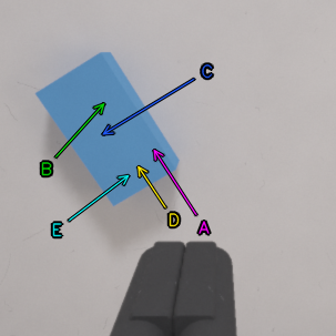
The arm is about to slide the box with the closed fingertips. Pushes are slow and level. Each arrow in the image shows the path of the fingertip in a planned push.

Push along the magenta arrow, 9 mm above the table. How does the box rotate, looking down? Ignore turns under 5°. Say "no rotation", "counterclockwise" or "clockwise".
counterclockwise
